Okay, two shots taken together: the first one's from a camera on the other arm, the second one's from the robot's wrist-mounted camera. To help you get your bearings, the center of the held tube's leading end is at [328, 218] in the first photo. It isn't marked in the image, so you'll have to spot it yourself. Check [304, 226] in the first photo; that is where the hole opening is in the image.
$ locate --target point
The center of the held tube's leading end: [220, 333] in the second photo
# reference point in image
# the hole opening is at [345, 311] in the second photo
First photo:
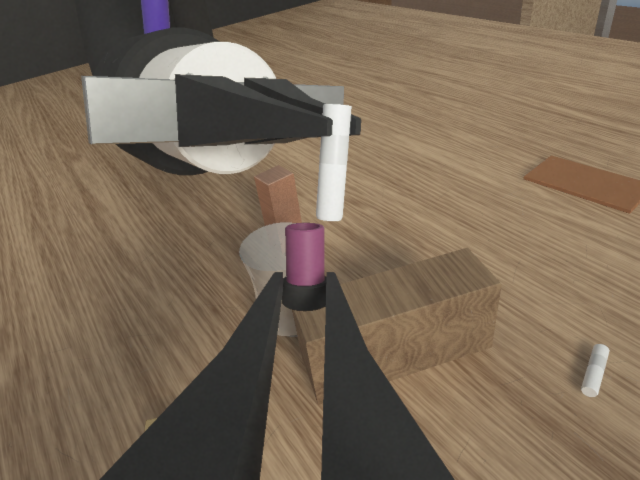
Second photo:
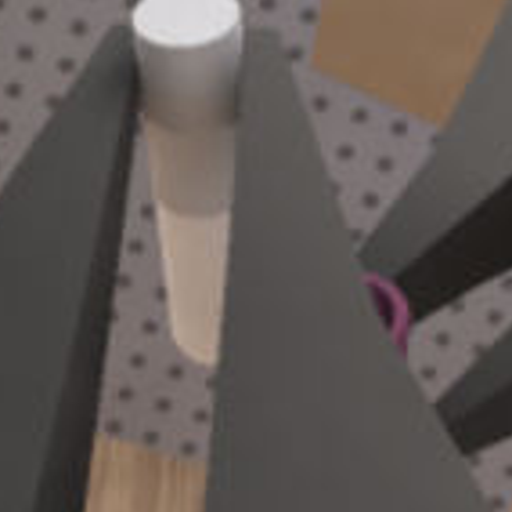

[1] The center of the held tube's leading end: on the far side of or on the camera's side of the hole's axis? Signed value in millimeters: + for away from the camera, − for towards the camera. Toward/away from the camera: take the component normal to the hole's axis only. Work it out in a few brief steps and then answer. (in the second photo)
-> The second photo: tip at [220, 333], hole at [345, 311]
The first photo: tip at [328, 218], hole at [304, 226]
Let g be the gap along the axis, d the offset away from the second photo's camera, and s the offset to the right in the second photo
s ≈ -11.2 mm
In the second photo it looks -2.6 mm out along the axis: 0.69 g + 0.72 d + 0.04 s = -2.6
In the first photo it looks 2.2 mm out along the axis: 0.98 g - 0.18 d - 0.11 s = 2.2
Solving: g = 0.4 mm, d = -3.3 mm
=> -3.3
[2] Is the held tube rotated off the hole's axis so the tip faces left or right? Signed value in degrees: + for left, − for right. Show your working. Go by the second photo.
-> Tip at [220, 333]
30 mm back along its center line: [190, 59]
If it were straight, that would be at [218, 64]
The difference has a component of 28.5 px left
At about 12.56 px/mm, that's 28.5 / 12.56 = 2.3 mm
Its back end leans asin(2.3 / 30) = 4° that way, so its tip points right
=> -4
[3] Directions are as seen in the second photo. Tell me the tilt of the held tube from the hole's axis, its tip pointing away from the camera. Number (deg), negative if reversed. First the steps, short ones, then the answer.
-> If it were straight, the held tube would be seen about 43° from end-on
It's seen about 45° from end-on
Its back end leans 45 - 43 = 2° away from the camera, so its tip points towards the camera
=> -2
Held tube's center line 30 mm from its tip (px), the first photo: [336, 120]
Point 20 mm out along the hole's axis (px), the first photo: [303, 157]
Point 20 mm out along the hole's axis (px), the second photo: [354, 140]
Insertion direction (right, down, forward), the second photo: [0.00, 0.84, 0.55]
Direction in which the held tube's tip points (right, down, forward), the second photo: [0.07, 0.85, 0.52]
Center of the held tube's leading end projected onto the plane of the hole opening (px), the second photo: [220, 336]
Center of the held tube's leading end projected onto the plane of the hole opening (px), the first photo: [328, 220]
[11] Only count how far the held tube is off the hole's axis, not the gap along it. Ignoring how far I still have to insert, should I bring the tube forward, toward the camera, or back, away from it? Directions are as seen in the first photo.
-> I should bring it forward.
